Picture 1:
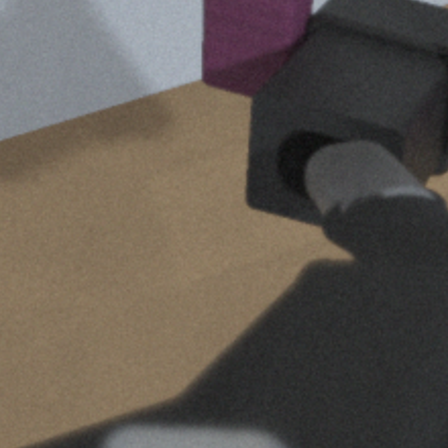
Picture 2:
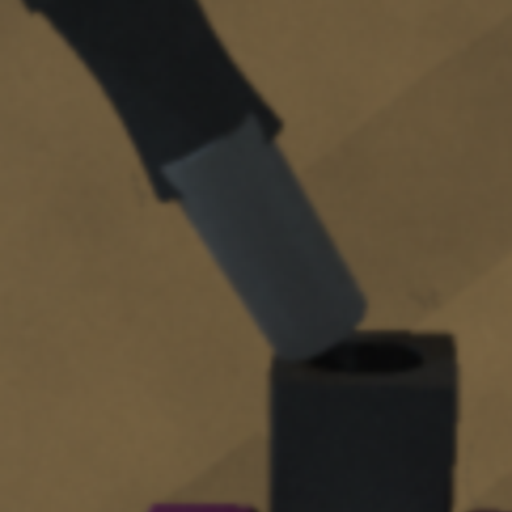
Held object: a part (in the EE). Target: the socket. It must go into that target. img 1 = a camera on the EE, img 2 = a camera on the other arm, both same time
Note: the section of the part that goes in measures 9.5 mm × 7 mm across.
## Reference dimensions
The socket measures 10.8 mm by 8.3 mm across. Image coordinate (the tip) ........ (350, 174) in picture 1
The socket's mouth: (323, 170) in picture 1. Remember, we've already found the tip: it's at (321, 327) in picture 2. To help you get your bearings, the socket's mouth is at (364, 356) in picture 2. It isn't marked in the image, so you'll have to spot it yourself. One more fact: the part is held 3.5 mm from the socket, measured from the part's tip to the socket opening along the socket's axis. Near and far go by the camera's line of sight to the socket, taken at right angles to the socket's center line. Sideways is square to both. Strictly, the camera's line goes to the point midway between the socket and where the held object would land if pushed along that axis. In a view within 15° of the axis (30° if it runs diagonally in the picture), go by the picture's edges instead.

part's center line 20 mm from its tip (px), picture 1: (388, 221)
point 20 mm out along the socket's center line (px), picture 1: (253, 261)
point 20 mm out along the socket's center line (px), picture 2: (369, 134)
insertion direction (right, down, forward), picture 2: [-0.02, 0.89, 0.45]
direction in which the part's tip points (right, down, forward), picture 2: [0.42, 0.63, 0.65]
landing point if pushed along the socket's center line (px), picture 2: (321, 364)
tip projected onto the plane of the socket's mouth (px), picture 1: (360, 160)
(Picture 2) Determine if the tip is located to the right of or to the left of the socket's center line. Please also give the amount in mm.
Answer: 3.9 mm left
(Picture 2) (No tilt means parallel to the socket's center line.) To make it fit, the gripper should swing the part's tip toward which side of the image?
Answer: Left
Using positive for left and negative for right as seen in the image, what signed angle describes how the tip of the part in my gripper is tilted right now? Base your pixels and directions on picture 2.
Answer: -25.9°
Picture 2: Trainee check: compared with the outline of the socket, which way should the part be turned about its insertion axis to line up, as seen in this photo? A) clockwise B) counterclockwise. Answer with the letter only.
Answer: A
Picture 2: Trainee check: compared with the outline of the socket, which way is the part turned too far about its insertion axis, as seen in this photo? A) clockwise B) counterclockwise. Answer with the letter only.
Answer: B
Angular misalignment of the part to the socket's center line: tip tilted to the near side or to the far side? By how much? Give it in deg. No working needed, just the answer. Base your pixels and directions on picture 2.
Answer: 19.4° to the far side
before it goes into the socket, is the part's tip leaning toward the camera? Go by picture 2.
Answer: no
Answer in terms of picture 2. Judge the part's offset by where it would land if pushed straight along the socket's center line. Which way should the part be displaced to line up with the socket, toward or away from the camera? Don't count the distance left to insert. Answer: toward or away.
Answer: away
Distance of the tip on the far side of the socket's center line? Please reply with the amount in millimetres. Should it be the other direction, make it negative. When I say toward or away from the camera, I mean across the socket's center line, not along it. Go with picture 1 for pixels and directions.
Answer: -3.9
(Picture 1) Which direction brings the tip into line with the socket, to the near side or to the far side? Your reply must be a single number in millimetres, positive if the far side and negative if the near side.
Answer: +3.9
